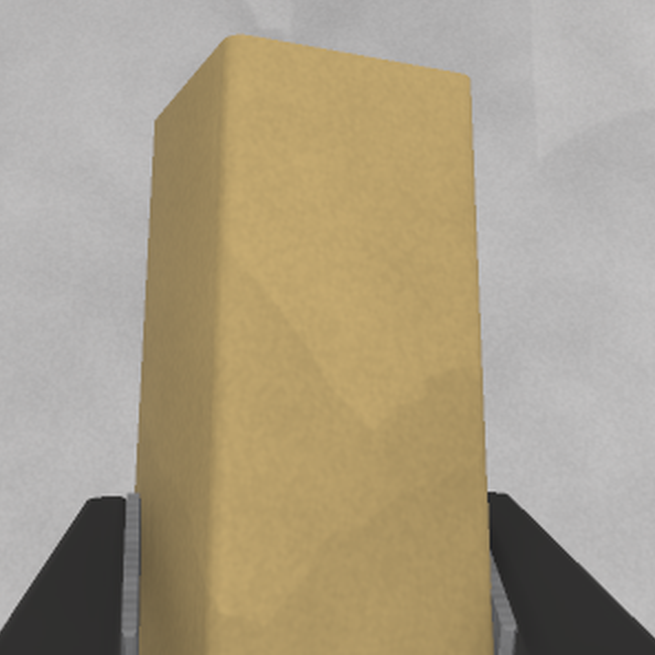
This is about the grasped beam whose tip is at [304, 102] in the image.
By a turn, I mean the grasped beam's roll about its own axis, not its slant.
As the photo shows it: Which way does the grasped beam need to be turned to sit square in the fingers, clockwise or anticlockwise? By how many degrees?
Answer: 17° anticlockwise
